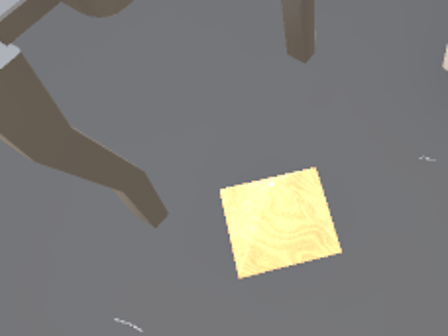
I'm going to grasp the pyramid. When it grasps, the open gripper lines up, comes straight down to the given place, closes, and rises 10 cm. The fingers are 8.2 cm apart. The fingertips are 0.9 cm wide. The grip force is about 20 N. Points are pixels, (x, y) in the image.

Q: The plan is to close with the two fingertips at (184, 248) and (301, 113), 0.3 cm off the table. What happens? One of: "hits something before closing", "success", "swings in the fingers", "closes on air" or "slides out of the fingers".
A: slides out of the fingers
